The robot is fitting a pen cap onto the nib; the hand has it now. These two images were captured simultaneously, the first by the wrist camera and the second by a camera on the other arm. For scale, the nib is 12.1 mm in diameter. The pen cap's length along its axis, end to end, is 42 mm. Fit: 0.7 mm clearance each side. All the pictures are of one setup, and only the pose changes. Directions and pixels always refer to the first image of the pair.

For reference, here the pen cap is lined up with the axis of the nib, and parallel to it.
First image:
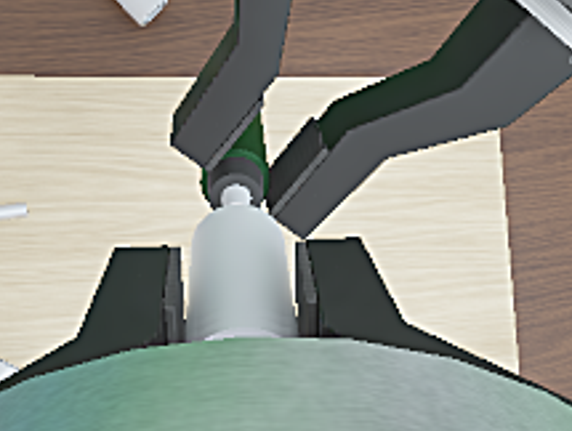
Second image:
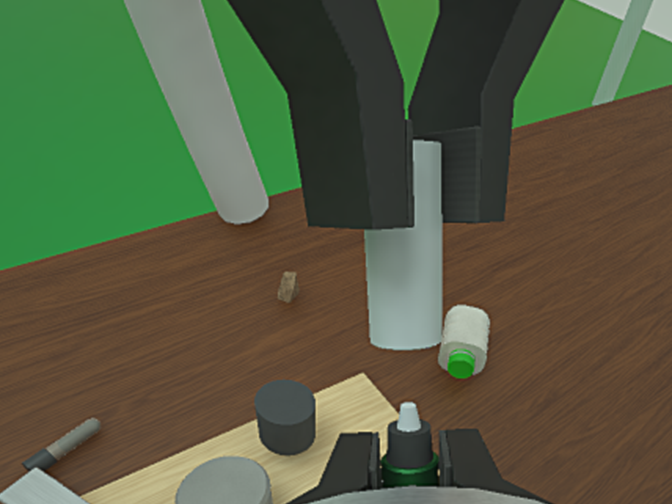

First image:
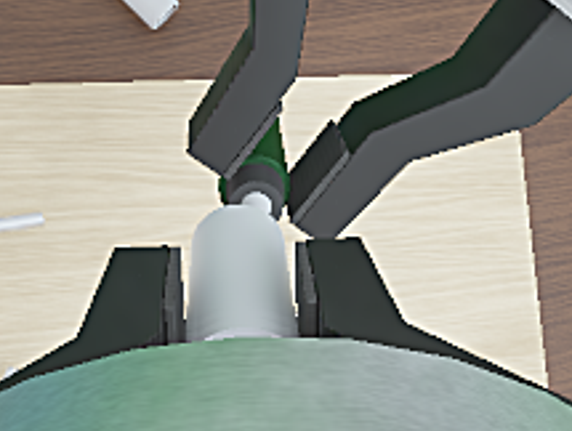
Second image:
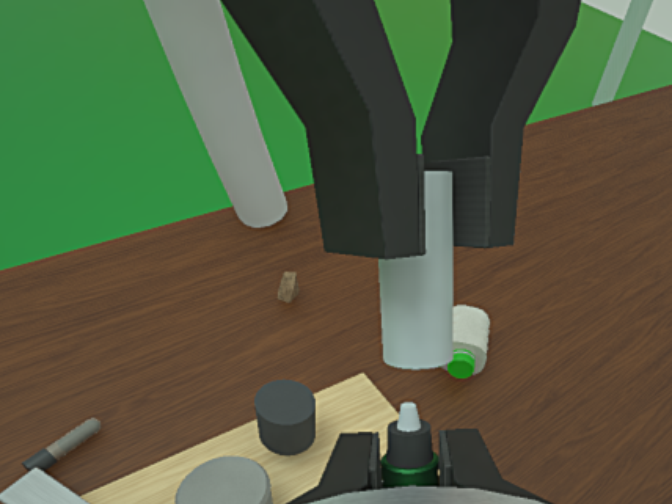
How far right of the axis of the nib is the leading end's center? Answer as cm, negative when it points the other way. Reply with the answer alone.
-0.38

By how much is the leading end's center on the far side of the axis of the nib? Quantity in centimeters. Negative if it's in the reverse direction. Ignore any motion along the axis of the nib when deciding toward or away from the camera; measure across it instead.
0.03

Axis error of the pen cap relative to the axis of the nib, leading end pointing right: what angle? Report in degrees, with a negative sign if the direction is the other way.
0

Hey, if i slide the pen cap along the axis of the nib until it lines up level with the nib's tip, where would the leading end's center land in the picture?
[237, 221]
